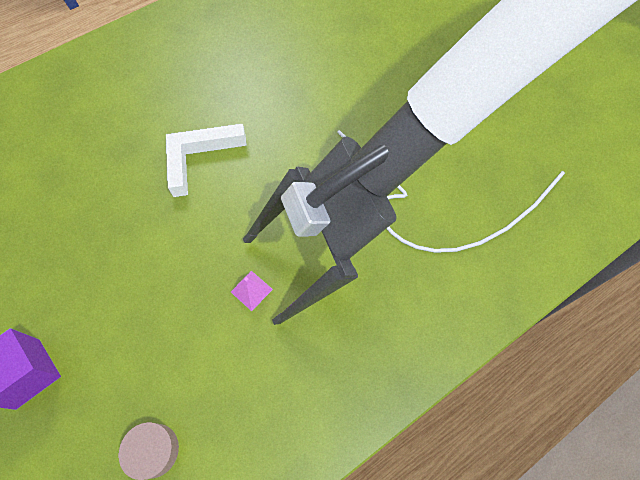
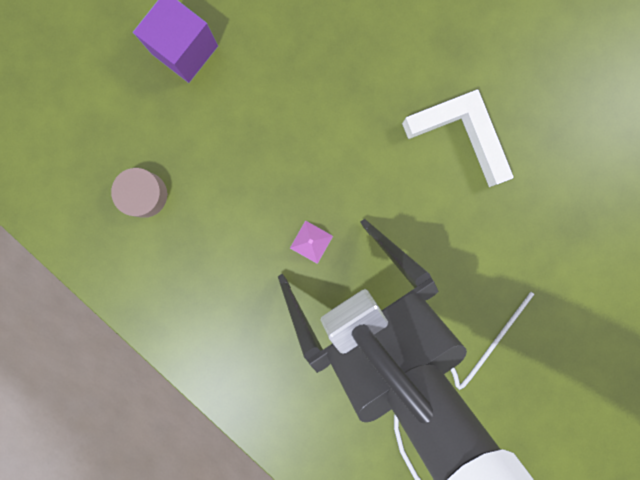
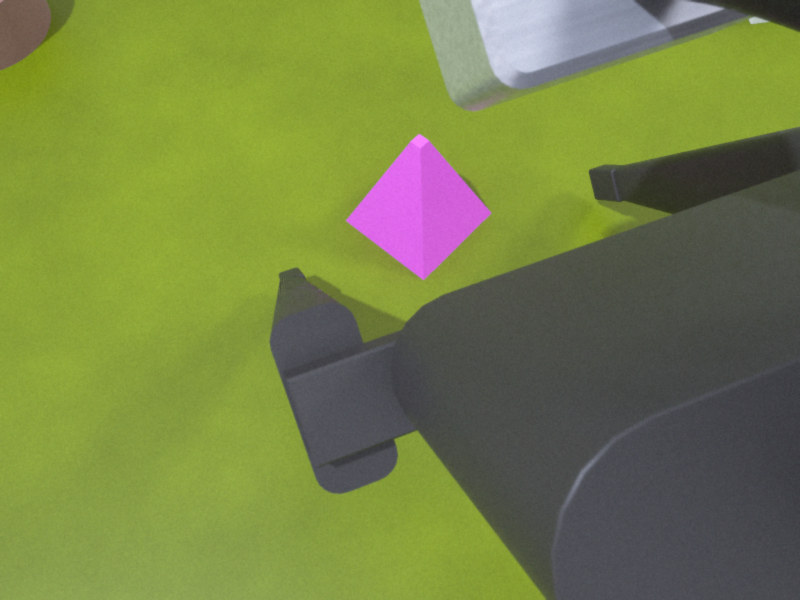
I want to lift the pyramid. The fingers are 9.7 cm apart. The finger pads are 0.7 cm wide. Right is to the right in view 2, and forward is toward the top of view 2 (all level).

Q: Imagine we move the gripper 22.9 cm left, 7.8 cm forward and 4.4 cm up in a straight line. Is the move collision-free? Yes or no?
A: Yes
